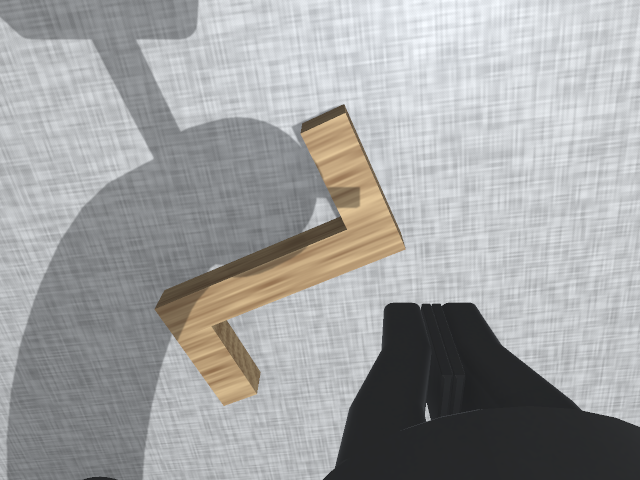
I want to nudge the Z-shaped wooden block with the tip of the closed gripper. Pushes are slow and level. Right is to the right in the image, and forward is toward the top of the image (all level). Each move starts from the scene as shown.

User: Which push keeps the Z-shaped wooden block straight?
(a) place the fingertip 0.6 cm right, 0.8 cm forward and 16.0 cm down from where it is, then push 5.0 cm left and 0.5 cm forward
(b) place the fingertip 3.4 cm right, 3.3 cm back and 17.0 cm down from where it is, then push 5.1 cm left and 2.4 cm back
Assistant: (b)

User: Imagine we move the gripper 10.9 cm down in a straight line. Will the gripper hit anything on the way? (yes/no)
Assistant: no

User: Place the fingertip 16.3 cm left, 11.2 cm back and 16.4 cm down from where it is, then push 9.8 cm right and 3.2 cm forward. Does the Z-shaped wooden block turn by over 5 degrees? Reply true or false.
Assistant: false

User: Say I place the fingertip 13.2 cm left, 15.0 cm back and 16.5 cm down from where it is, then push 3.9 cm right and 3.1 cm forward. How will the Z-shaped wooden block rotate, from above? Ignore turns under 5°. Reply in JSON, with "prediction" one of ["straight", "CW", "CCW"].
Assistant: {"prediction": "straight"}

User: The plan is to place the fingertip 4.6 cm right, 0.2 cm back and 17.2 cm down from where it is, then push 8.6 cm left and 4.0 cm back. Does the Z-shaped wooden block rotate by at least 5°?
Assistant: Yes.

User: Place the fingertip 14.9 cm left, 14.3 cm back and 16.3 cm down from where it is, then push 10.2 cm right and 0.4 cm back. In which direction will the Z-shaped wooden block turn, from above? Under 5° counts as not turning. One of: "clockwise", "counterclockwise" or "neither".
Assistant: counterclockwise

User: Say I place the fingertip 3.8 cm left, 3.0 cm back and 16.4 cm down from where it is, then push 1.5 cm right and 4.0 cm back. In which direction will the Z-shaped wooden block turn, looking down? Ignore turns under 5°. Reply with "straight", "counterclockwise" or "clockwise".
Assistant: clockwise

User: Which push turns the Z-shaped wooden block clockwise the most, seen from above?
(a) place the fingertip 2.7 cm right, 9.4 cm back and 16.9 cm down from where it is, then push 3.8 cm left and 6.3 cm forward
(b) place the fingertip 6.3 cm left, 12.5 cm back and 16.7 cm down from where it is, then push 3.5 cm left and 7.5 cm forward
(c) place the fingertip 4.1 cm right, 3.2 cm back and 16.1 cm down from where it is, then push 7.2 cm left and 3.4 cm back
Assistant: (b)

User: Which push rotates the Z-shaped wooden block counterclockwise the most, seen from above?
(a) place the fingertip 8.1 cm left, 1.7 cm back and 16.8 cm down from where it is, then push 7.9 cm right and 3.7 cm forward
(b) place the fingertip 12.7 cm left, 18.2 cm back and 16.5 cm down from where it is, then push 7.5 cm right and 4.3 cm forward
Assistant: (b)

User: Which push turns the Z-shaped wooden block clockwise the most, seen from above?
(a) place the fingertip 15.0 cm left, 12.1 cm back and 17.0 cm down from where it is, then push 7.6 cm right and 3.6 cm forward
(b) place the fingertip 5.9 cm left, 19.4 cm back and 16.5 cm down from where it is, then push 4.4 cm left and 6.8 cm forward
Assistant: (b)
